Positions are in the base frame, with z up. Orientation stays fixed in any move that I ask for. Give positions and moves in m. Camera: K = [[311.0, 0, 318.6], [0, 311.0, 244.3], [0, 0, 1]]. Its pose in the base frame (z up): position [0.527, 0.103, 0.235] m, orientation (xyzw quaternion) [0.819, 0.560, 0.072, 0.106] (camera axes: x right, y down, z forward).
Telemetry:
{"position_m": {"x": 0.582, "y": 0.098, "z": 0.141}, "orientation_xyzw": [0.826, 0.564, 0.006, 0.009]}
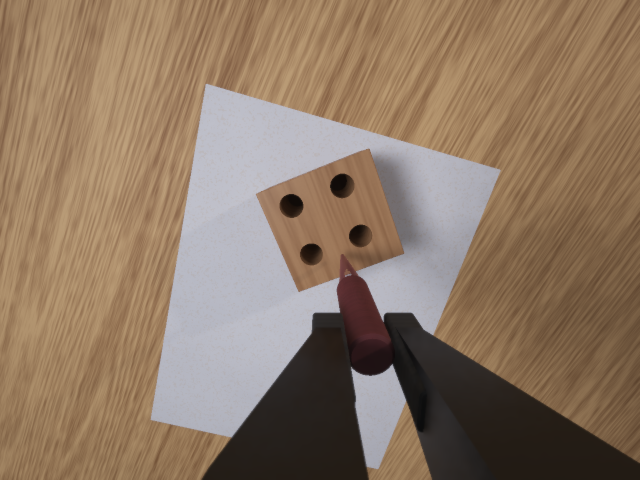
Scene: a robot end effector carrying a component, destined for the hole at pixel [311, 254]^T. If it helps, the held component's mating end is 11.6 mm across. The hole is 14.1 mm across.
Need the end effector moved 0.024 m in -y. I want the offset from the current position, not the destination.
{"x": 0.000, "y": -0.024, "z": 0.000}
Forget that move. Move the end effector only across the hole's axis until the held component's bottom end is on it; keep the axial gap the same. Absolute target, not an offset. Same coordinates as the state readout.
{"x": 0.576, "y": 0.081, "z": 0.141}
